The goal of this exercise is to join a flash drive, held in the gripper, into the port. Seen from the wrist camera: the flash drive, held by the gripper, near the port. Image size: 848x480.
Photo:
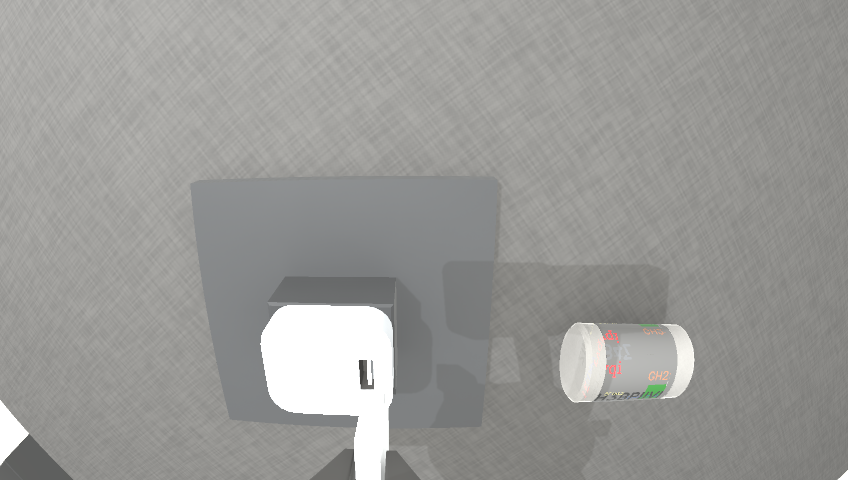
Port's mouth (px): (366, 375)
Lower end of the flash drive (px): (377, 409)
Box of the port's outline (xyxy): [358, 359, 374, 389]
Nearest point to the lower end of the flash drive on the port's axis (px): (360, 412)
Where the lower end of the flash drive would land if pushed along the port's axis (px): (381, 372)

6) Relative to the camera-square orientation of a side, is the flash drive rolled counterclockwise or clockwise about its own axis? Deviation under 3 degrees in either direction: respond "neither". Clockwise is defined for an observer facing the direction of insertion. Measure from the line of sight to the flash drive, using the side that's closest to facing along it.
Counterclockwise

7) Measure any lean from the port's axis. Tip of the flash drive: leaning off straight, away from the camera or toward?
Away

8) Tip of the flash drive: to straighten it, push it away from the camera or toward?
Toward

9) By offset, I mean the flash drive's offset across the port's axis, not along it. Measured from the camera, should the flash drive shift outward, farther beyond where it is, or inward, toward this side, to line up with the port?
Outward

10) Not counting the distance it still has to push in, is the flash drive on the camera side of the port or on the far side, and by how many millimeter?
On the camera side, 1.7 mm.
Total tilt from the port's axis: 8 degrees
